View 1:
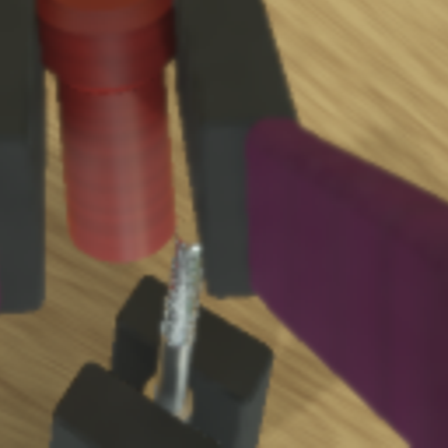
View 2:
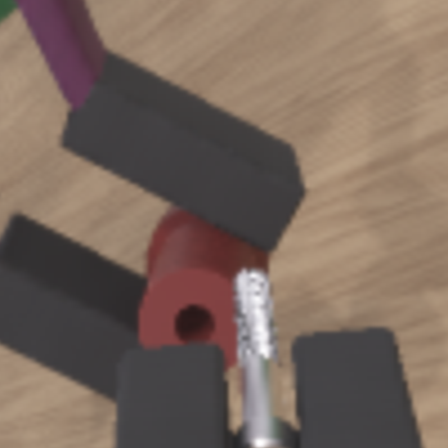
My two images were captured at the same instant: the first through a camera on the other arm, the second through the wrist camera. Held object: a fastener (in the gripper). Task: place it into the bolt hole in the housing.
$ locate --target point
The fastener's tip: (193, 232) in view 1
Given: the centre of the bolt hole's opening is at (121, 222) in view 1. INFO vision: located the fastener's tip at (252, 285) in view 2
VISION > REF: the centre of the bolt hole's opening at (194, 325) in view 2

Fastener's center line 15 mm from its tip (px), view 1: (179, 327)
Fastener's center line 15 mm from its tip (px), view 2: (259, 367)
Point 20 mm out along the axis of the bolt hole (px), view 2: (179, 397)
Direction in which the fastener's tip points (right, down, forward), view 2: [-0.03, -0.24, 0.97]
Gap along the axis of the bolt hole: 4.4 mm
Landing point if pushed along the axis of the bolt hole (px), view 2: (253, 273)
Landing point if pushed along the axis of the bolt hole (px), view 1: (190, 198)
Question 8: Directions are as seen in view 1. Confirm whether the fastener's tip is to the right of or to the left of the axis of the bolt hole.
Right
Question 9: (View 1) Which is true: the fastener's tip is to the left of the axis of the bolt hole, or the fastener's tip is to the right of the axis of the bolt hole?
Right
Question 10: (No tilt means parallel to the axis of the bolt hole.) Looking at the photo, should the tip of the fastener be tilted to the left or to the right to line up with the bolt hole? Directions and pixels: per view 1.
To the left.
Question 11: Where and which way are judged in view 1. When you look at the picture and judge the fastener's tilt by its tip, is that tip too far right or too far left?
The tip is too far right.
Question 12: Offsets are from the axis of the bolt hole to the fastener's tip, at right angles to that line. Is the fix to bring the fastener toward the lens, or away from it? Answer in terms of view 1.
Toward the lens, 3.2 mm.
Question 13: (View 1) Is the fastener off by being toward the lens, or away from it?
Away from the lens, 3.2 mm.
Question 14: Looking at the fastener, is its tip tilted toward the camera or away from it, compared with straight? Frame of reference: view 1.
toward
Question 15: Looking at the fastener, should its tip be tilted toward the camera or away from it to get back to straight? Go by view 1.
away
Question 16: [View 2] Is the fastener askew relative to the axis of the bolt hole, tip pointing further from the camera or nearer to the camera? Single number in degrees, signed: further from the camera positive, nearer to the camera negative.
-12
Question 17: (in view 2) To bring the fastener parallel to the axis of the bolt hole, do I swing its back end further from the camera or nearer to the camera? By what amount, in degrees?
12° nearer
